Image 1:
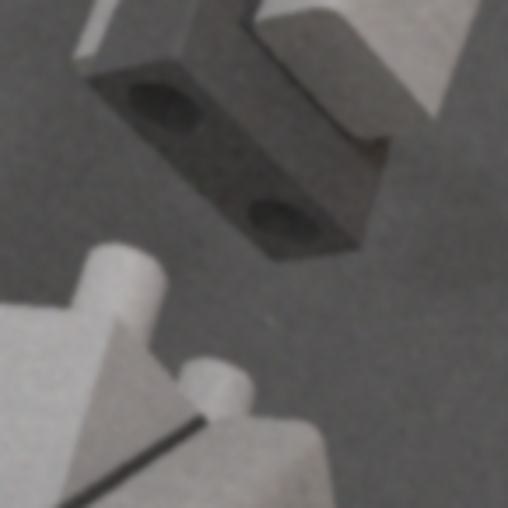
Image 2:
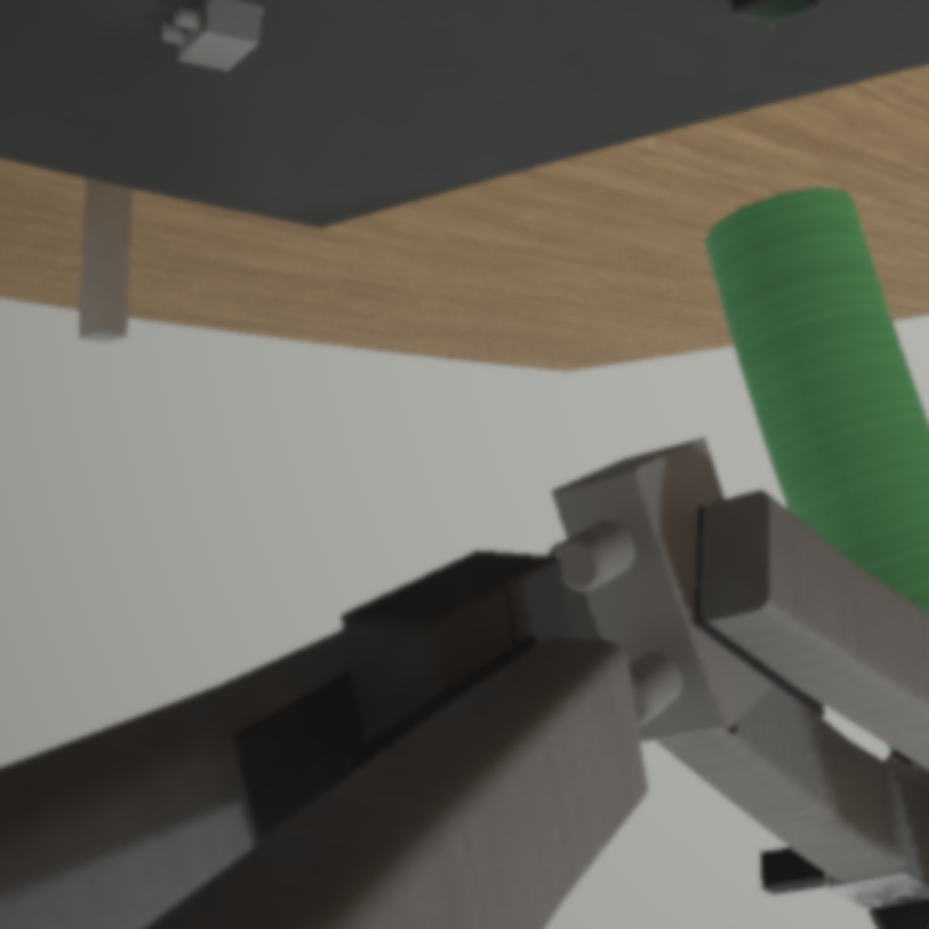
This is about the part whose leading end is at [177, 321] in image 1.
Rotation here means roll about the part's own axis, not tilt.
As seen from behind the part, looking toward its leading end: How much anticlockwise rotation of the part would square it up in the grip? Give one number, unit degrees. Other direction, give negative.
-0.7
